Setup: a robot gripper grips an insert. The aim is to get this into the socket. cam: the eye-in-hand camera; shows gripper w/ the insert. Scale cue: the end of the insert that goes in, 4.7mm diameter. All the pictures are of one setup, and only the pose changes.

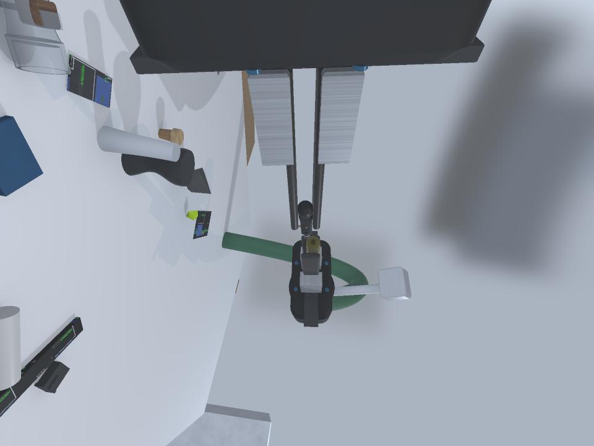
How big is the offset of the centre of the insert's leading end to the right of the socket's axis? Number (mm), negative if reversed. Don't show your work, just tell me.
-5.0
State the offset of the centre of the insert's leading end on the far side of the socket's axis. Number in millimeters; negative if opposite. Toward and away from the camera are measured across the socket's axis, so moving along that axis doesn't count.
-6.2
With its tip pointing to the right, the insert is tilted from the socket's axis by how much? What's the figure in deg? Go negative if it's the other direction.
0.0
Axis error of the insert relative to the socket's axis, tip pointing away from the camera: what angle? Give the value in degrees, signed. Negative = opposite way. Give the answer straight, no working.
0.0

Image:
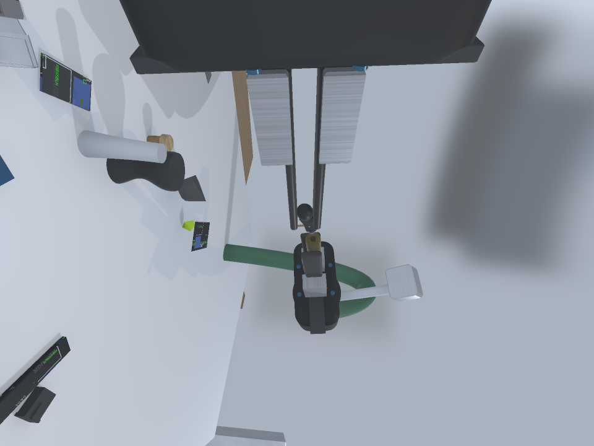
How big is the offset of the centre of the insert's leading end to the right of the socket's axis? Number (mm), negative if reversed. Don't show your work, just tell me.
-0.1
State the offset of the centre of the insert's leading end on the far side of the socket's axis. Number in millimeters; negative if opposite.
0.2
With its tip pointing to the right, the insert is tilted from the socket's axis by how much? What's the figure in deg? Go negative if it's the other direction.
4.5
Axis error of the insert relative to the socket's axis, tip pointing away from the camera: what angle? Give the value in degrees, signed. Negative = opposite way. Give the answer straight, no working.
8.2

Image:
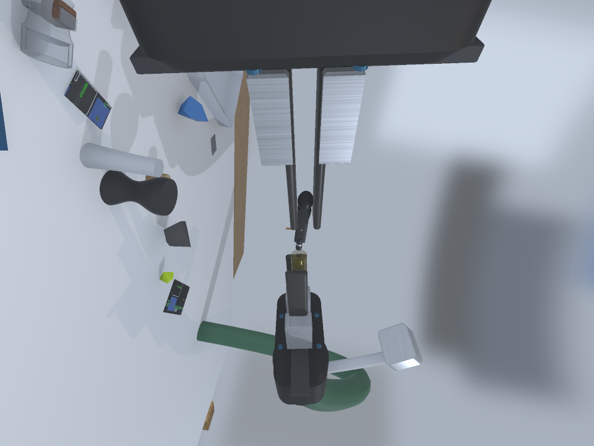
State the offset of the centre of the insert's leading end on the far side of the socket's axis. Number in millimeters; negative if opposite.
-1.7
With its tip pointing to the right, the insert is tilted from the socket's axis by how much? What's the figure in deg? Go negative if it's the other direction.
-7.4
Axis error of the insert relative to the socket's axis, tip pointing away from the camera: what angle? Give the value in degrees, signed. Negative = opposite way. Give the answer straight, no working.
-0.3

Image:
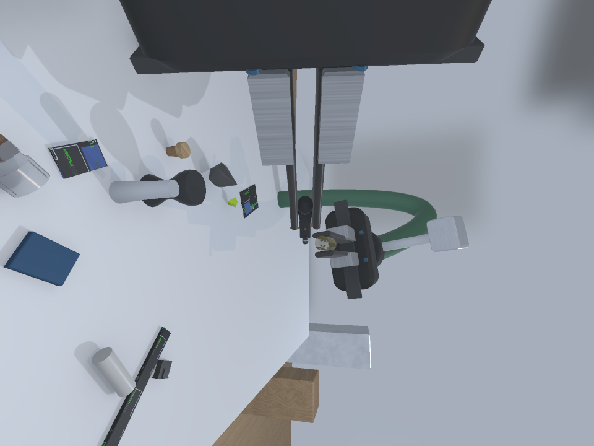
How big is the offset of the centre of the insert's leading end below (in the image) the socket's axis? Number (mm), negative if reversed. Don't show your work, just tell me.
1.3
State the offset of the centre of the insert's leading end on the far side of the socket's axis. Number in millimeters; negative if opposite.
4.6
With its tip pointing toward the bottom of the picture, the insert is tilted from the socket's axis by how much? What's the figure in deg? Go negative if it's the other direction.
31.8
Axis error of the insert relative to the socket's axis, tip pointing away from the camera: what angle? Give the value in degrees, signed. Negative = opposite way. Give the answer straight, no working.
15.2

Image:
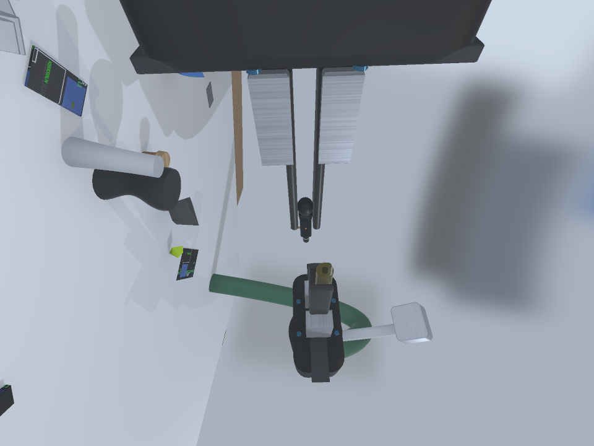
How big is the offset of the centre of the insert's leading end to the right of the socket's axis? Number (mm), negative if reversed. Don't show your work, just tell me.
-15.1
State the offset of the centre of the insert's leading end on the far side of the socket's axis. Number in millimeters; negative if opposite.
23.7
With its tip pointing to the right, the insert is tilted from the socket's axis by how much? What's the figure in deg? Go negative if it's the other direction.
0.3
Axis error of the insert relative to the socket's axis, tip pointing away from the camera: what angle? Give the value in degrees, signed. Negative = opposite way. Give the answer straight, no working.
2.3

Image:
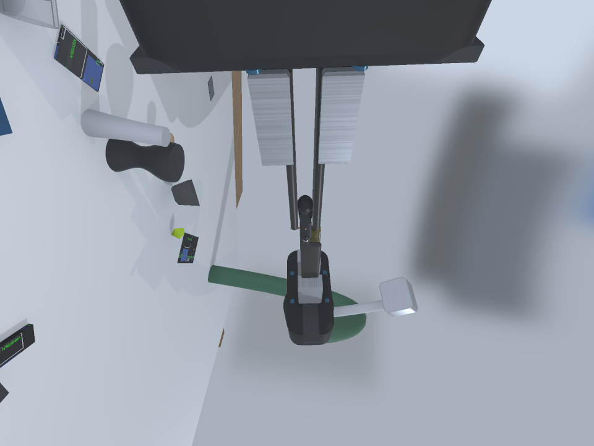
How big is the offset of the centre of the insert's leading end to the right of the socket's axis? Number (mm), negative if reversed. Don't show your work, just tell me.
-5.6
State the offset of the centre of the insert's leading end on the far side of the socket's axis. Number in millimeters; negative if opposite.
-15.1
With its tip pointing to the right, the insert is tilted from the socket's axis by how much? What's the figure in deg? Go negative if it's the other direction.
0.7
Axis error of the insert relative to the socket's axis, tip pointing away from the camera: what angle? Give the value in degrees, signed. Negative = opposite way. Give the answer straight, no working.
-1.5

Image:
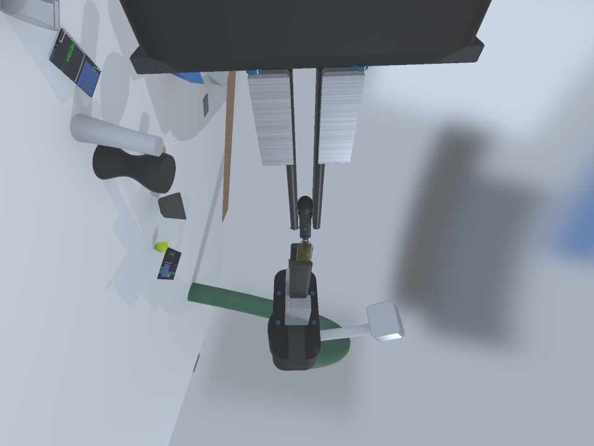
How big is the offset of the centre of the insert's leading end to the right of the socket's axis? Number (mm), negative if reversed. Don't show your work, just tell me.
-0.4
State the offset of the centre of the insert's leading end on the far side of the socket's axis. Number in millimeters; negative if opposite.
-1.1
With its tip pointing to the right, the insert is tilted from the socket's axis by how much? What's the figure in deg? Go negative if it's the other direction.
3.6
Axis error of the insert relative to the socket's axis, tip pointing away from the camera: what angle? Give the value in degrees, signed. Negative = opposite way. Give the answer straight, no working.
4.9

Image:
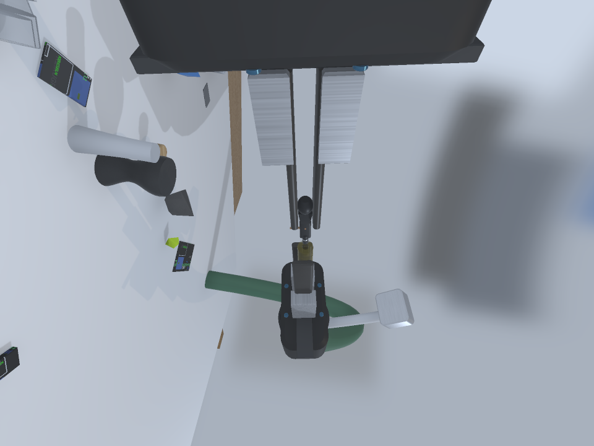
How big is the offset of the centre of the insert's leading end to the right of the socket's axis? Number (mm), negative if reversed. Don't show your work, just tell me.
0.0
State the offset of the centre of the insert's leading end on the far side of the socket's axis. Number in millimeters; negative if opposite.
0.0
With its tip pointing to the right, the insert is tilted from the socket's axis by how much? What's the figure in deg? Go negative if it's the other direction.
0.0
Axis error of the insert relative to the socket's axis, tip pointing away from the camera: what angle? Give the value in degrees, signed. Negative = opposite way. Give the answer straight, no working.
0.0
